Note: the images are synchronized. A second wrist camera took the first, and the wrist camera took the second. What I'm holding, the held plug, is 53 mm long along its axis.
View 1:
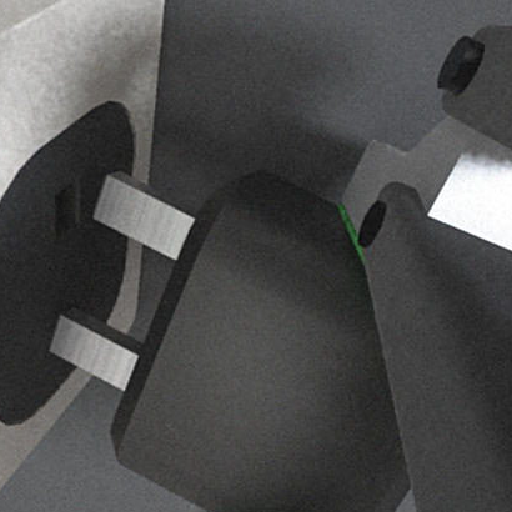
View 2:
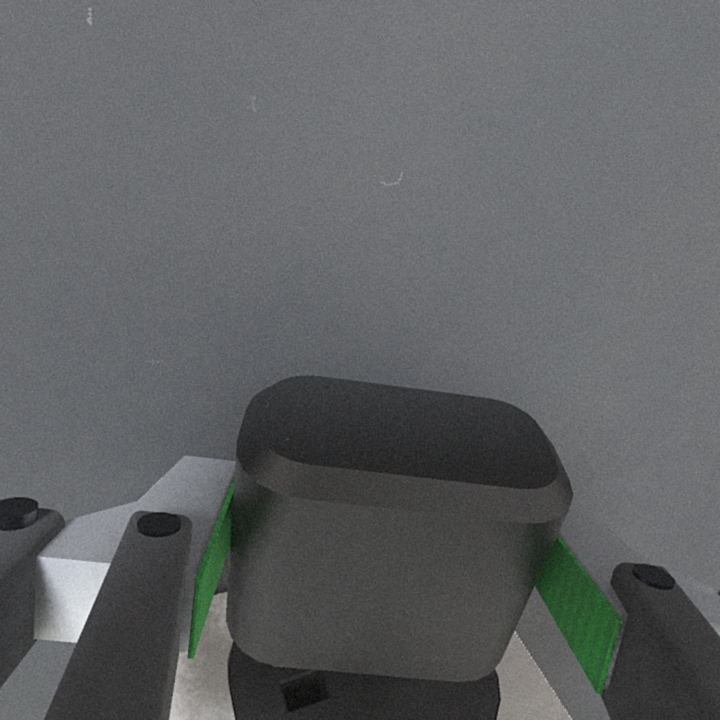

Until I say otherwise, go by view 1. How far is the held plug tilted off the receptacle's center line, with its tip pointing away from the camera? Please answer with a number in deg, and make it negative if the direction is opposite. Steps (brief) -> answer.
If it were straight, the held plug would be seen about 67° from end-on
It's seen about 71° from end-on
Its tail end leans 71 - 67 = 4° further from the camera, so its tip points nearer to the camera
=> -4
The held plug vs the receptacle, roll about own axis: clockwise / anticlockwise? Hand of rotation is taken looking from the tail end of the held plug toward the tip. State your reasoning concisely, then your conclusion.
Across its tip, its midline runs from [53, 344] to [110, 171]
Matched to the receptacle, that would run from [71, 328] to [91, 183]
So it's rolled about 21° clockwise
=> clockwise
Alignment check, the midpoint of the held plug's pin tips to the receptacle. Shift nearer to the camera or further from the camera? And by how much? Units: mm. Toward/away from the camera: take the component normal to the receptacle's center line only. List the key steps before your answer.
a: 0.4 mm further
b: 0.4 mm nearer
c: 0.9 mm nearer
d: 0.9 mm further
View 1: tip at [80, 263], receptacle at [68, 272]
View 2: tip at [351, 663], receptacle at [363, 668]
Let g be the gap along the axis, d the offset away from view 1's camera, and s the offset downward in view 1
s ≈ -1.9 mm
In view 1 it looks 1.0 mm out along the axis: 0.91 g + 0.4 d = 1.0
In view 2 it looks 0.5 mm out along the axis: 0.5 g + 0.82 d - 0.27 s = 0.5
Solving: g = 1.5 mm, d = -0.9 mm
=> d
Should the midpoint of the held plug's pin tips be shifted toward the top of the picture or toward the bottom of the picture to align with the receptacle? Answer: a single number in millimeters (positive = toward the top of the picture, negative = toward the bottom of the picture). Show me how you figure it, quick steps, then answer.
Tip at [80, 263], receptacle at [68, 272]
Gap along the axis ≈ 1.5 mm
Pushed straight in, it lands at [70, 259]
Its miss has a component of 13.4 px toward the top of the picture
Scale that way ≈ 6.98 px/mm
Offset = 13.4 / 6.98 = 1.9 mm
=> -1.9
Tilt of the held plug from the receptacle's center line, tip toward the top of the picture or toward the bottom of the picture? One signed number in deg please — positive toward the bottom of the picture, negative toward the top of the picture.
-4
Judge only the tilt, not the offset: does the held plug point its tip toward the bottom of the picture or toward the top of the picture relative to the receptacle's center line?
up
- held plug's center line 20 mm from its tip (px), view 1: [204, 327]
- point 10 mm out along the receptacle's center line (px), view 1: [129, 299]
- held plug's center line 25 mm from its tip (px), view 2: [374, 569]
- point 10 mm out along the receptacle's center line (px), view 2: [366, 635]
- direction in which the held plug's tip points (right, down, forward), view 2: [-0.16, 0.86, 0.48]
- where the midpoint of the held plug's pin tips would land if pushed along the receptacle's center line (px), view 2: [351, 668]
